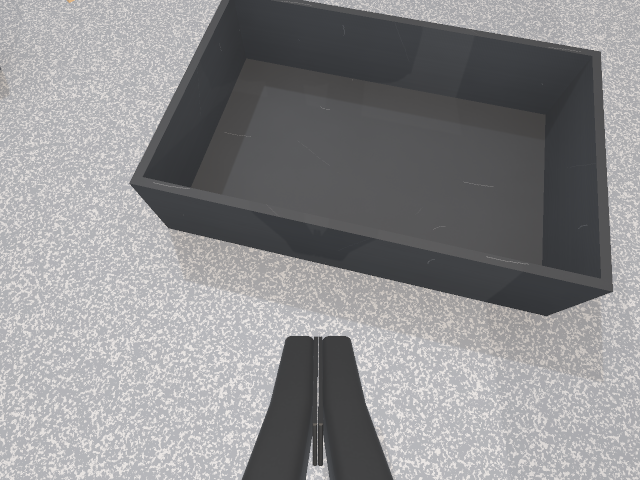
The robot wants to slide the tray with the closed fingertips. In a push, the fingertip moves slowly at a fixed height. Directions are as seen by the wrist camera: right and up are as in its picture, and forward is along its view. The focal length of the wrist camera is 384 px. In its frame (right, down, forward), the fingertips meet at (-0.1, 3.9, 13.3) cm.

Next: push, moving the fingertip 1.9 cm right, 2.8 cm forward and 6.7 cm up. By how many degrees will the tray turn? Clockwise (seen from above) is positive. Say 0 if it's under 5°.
0
